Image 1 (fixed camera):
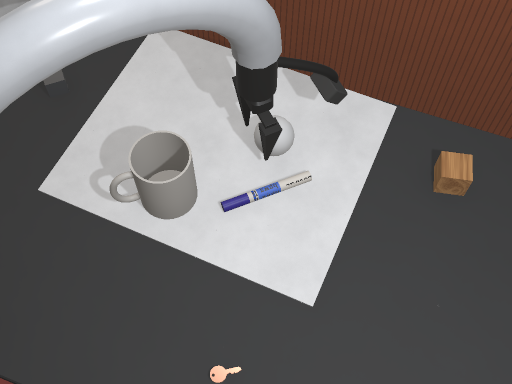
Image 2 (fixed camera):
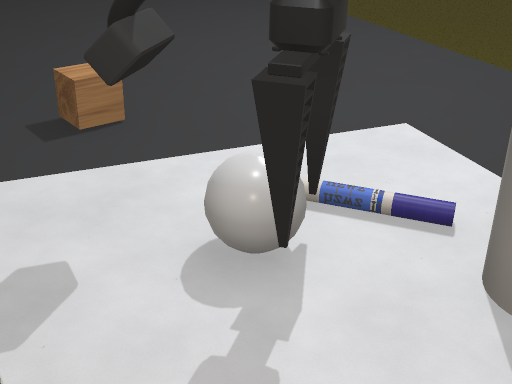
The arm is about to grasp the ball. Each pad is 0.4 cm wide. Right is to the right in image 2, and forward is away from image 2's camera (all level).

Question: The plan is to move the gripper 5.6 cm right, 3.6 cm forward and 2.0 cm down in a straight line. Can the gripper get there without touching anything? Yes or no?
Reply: No
